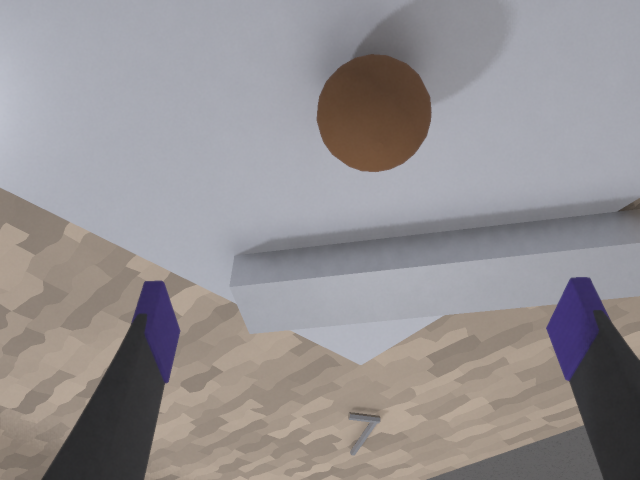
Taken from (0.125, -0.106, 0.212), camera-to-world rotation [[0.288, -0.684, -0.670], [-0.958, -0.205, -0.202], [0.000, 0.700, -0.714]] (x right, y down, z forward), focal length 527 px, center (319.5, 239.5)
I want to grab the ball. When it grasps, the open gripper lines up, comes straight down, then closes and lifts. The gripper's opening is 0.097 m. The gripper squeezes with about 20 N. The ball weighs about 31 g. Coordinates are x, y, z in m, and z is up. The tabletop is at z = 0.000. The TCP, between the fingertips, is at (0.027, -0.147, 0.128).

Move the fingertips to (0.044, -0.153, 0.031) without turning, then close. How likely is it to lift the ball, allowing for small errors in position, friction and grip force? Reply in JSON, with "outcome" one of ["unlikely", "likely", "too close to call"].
{"outcome": "unlikely"}
